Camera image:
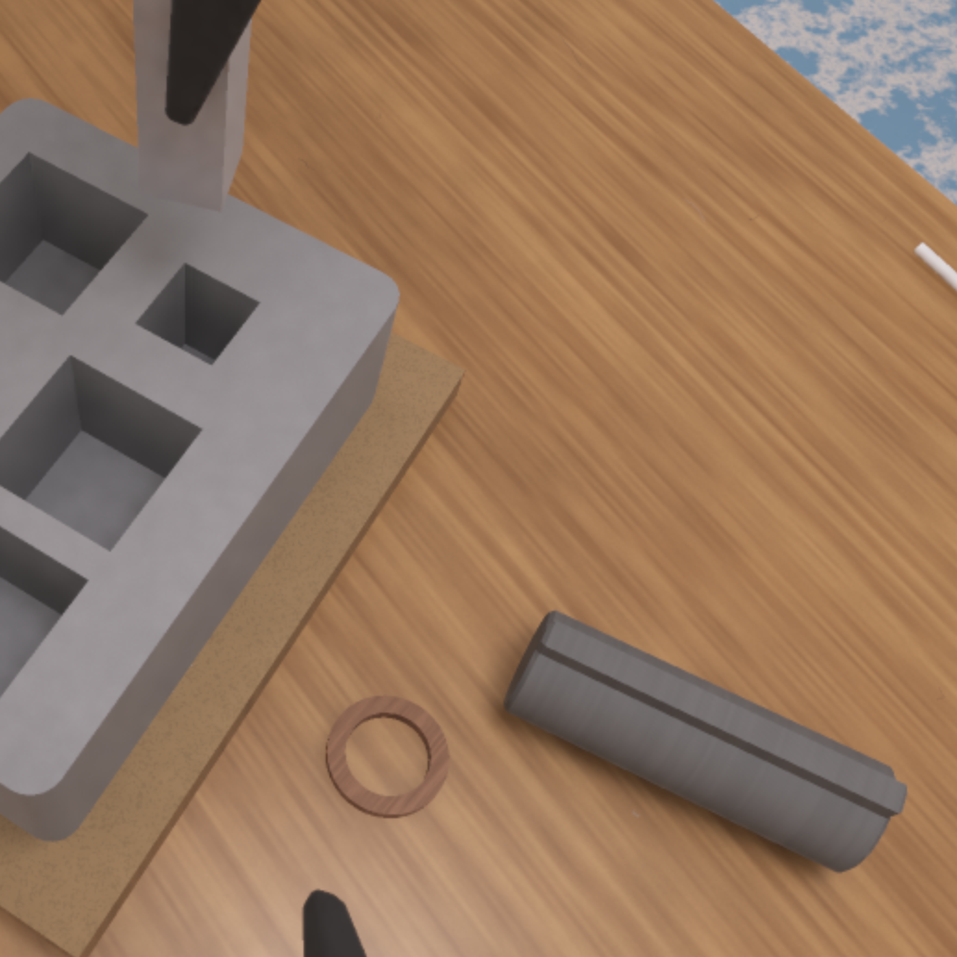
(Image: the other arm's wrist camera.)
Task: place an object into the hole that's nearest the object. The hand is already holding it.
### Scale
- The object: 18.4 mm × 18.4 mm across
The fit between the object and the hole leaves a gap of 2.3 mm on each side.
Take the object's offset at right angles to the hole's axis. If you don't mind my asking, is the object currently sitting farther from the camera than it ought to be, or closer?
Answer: farther

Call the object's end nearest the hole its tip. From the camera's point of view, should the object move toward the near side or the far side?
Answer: Toward the near side.

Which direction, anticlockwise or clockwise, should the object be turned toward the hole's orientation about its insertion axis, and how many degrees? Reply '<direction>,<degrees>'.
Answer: clockwise,17

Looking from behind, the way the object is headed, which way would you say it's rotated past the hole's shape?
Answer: Counterclockwise.

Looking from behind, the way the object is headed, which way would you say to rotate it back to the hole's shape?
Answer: Clockwise.

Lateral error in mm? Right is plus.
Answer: -2 mm
